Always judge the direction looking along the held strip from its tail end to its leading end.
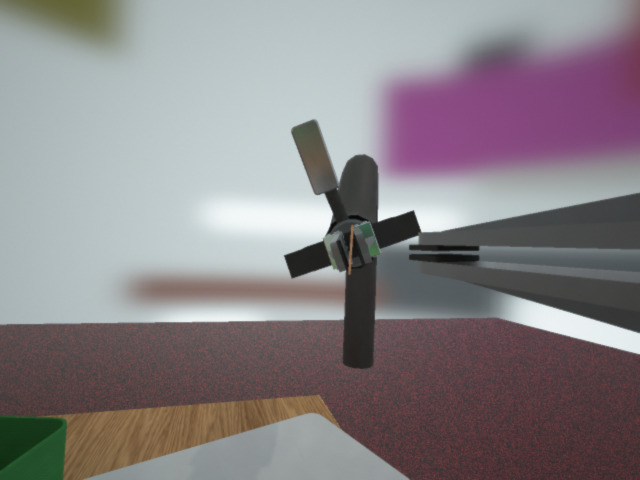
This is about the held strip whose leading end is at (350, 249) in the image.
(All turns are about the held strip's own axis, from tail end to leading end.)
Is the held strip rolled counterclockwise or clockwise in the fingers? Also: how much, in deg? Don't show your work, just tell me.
counterclockwise, 22.7°

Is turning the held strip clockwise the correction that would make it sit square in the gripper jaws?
yes
